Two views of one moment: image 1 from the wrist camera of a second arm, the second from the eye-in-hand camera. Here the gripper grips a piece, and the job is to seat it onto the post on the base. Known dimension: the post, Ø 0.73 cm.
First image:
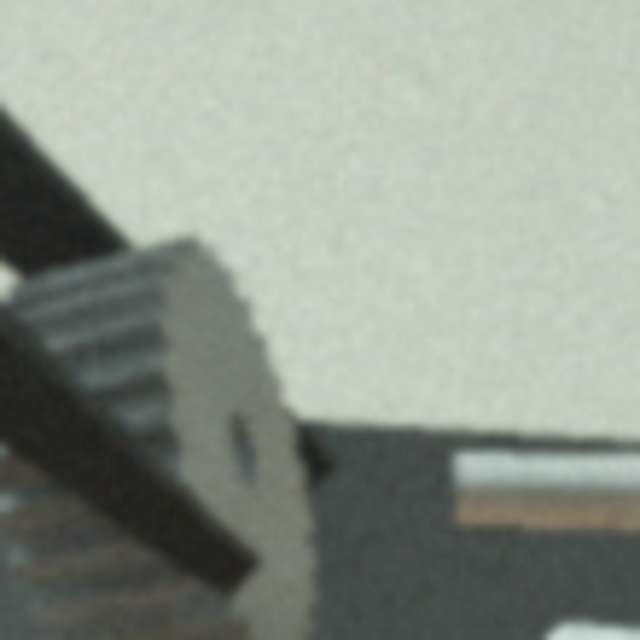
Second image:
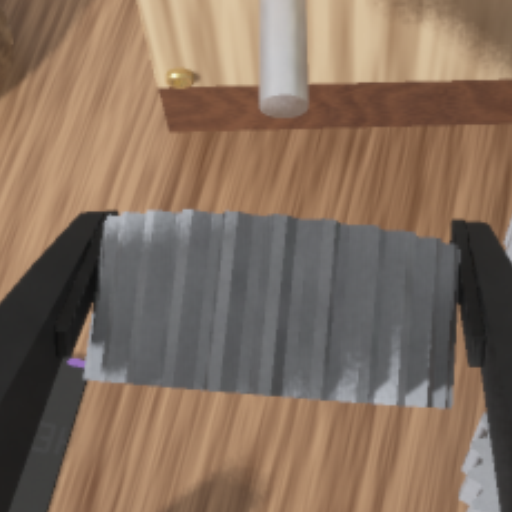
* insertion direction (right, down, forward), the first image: [0.95, 0.03, -0.31]
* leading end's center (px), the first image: (243, 448)
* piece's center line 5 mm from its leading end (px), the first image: (199, 459)
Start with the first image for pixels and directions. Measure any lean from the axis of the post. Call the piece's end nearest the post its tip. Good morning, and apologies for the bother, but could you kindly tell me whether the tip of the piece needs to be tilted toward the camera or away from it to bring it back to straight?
Away
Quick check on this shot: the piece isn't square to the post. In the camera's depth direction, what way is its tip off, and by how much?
Toward the camera, 9°
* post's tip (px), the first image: (456, 488)
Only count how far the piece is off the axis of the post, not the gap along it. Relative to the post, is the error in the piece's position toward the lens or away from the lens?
Toward the lens
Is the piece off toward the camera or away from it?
toward
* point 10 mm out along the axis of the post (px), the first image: (359, 485)
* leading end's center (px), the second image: (283, 237)
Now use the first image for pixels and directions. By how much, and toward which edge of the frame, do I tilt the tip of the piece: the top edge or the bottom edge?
14° toward the bottom edge
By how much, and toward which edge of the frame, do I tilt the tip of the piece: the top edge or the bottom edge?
14° toward the bottom edge
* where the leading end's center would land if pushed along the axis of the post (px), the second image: (282, 94)
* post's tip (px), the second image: (284, 106)
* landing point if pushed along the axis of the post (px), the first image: (457, 453)
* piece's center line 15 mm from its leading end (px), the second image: (273, 351)
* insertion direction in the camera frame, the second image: [-0.04, -0.85, 0.52]
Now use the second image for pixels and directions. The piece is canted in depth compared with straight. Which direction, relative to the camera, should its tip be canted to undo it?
Away from the camera
